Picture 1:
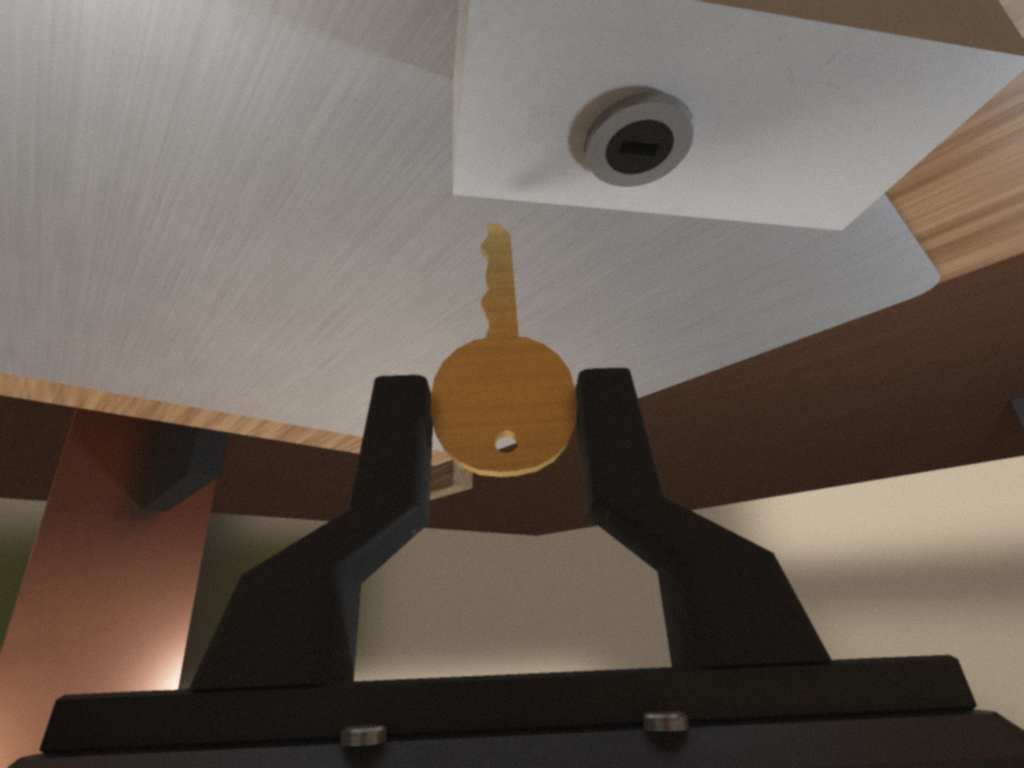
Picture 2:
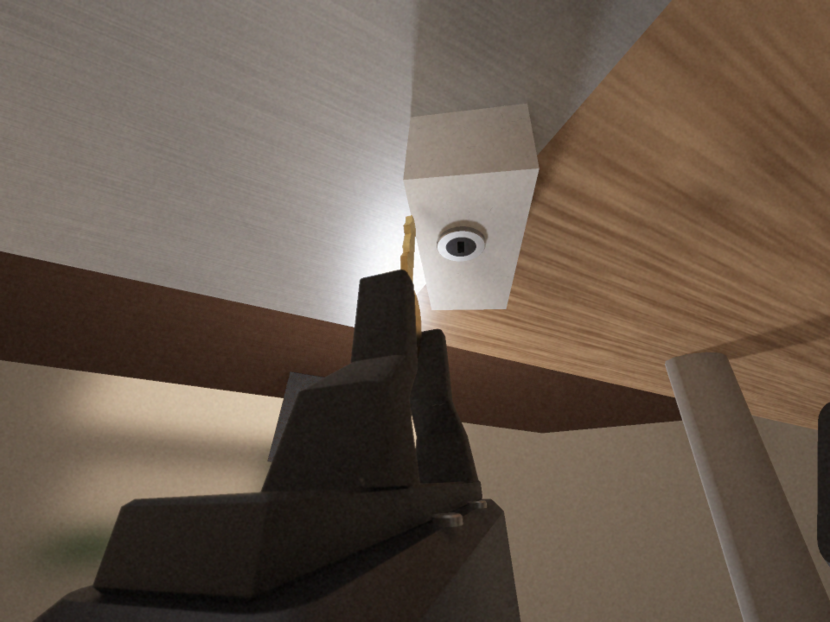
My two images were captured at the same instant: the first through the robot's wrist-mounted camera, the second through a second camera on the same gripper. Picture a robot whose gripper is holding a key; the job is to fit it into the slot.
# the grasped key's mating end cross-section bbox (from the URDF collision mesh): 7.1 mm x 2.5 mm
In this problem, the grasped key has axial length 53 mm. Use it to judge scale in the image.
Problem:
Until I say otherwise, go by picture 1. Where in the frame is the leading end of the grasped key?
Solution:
(492, 227)
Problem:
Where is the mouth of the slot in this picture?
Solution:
(639, 148)
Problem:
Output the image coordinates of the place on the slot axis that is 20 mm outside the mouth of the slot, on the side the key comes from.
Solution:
(654, 230)
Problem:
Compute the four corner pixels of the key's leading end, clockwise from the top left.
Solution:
(487, 223), (497, 223), (497, 231), (487, 231)
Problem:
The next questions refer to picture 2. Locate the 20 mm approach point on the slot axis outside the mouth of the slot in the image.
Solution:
(461, 286)
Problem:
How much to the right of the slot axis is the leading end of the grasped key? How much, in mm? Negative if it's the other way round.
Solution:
-20
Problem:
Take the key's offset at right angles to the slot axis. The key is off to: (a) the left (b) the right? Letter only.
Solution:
a
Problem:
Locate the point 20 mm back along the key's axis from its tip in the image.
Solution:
(406, 264)
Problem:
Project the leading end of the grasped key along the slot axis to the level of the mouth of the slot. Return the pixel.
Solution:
(411, 202)
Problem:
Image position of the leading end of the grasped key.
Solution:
(409, 217)
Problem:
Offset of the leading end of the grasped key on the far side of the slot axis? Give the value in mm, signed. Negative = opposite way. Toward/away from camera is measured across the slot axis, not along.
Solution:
-25
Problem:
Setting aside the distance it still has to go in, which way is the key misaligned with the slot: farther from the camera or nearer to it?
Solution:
Nearer
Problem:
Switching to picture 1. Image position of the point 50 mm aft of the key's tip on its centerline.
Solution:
(507, 457)
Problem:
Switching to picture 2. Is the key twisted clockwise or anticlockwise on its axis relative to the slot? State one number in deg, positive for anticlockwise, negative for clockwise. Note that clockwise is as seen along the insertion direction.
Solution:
10
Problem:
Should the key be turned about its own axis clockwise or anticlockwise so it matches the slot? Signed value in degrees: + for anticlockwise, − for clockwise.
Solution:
-10
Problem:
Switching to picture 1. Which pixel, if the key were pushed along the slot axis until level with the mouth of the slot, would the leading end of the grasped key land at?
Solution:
(491, 200)
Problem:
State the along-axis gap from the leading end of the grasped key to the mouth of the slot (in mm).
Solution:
7 mm
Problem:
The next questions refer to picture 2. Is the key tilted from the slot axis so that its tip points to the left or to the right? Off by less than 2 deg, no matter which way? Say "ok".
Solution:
ok
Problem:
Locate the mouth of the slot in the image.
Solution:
(460, 247)
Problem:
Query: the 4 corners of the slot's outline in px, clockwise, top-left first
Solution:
(457, 241), (464, 241), (464, 252), (457, 252)
